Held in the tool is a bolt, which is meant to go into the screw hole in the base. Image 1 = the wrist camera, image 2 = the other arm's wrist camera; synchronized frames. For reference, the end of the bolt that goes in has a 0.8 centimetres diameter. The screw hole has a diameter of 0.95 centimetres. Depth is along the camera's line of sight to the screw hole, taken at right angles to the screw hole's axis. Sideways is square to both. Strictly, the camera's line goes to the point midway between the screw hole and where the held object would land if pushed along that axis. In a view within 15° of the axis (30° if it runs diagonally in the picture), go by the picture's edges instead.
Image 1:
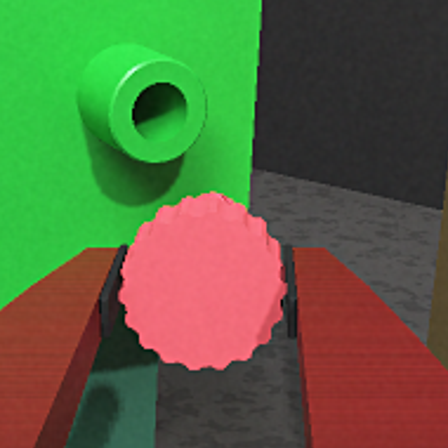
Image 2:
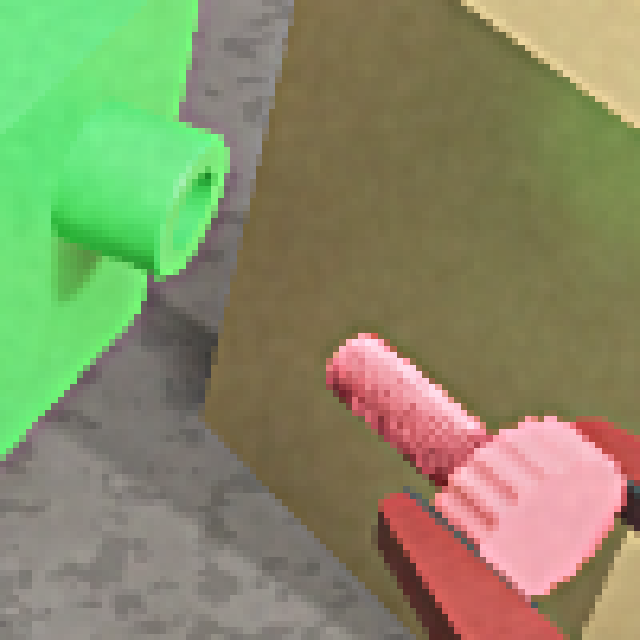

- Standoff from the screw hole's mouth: 23.2 mm
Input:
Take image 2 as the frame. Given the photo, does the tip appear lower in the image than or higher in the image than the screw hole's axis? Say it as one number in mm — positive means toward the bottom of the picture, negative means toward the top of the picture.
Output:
9.4
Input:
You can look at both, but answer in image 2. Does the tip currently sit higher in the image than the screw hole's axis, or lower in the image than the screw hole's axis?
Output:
Lower
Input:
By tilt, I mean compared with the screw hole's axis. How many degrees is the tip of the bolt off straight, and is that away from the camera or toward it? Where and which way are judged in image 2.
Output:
26°, away from the camera
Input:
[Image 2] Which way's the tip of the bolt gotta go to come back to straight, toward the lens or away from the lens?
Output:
Toward
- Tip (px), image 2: (353, 363)
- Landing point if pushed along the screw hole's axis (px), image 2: (170, 290)
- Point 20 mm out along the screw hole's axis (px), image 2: (355, 270)
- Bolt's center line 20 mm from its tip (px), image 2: (466, 463)
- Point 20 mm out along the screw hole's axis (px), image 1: (220, 142)
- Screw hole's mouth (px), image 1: (160, 112)
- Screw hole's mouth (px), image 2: (193, 209)
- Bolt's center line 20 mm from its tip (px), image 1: (207, 259)
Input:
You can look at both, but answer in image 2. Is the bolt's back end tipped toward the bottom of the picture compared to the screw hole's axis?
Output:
Yes
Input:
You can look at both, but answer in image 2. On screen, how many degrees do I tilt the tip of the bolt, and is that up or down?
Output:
15°, down
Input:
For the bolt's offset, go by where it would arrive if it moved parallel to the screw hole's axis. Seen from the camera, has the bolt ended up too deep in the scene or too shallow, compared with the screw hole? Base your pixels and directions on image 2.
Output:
Too deep
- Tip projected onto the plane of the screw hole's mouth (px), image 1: (145, 176)
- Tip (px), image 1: (213, 218)
